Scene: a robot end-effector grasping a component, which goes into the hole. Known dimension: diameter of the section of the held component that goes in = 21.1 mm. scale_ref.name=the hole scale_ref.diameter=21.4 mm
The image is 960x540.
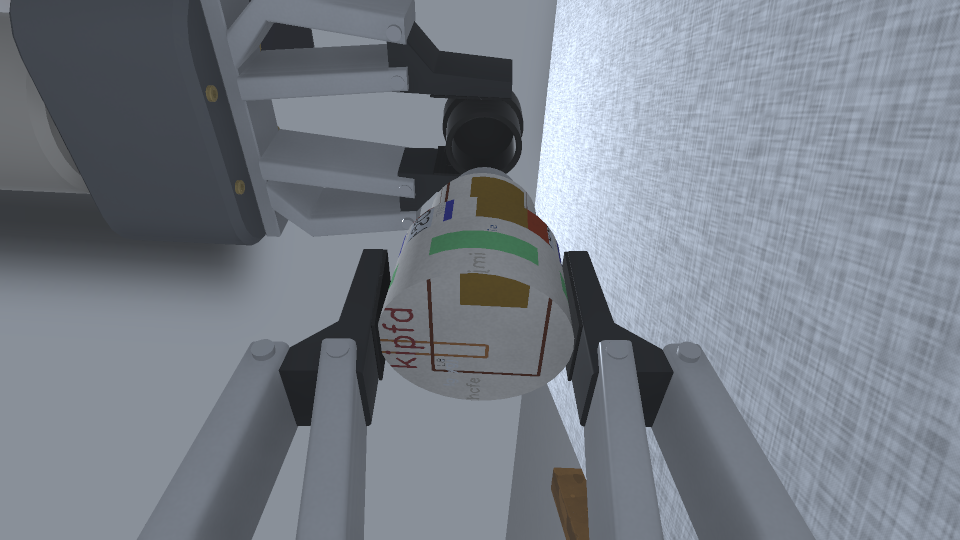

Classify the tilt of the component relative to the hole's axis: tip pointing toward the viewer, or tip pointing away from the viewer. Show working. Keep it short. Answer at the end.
Tip at [484, 194]
50 mm back along its center line: [477, 313]
If it were straight, that would be at [489, 309]
The difference has a component of 4.2 px away from the viewer
At about 2.87 px/mm, that's 4.2 / 2.87 = 1.5 mm
Its tail end leans asin(1.5 / 50) = 2° that way, so its tip points toward the viewer
Answer: toward
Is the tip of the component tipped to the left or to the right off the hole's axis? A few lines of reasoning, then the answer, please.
Tip at [484, 194]
50 mm back along its center line: [477, 313]
If it were straight, that would be at [489, 309]
The difference has a component of 12.5 px to the left
At about 4.09 px/mm, that's 12.5 / 4.09 = 3.1 mm
Its tail end leans asin(3.1 / 50) = 4° that way, so its tip points to the right
Answer: right
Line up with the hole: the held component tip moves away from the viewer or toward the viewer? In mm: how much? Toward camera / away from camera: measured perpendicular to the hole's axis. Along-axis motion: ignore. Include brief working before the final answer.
Tip at [484, 194], hole at [483, 147]
Gap along the axis ≈ 20.5 mm
Pushed straight in, it lands at [483, 160]
Its miss has a component of 12.7 px away from the viewer
Scale that way ≈ 2.65 px/mm
Offset = 12.7 / 2.65 = 4.8 mm
Answer: 4.8 mm toward
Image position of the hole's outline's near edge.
[482, 118]
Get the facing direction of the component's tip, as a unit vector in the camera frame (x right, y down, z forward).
[0.04, -0.68, 0.73]
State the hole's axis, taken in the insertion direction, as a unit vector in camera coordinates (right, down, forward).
[-0.01, -0.66, 0.75]
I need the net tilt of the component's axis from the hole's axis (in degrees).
4
